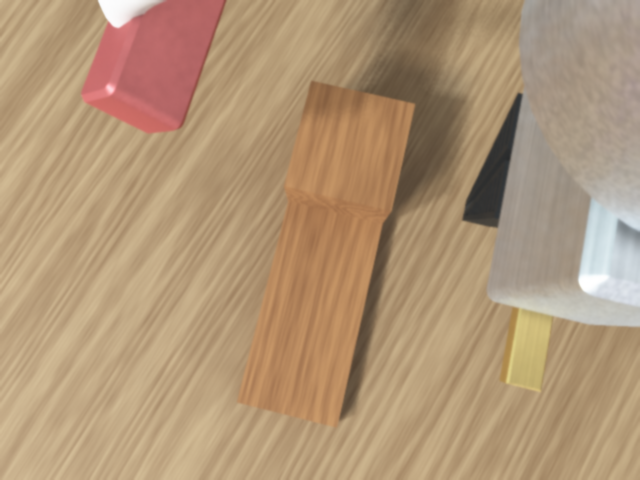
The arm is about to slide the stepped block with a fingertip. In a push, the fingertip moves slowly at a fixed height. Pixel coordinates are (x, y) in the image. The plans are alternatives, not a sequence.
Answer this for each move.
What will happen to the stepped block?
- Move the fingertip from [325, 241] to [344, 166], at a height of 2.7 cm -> It slides along with almost no turn.
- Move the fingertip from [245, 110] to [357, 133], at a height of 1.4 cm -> It slides, and turns clockwise by about 20° (seen from above).
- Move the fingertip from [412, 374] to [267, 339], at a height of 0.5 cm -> It slides, and turns clockwise by about 30° (seen from above).
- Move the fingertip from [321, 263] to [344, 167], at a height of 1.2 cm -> It slides along with almost no turn.
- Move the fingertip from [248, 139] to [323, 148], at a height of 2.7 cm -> It slides, and turns clockwise by about 10° (seen from above).
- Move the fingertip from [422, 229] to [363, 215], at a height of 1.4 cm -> It slides along with almost no turn.
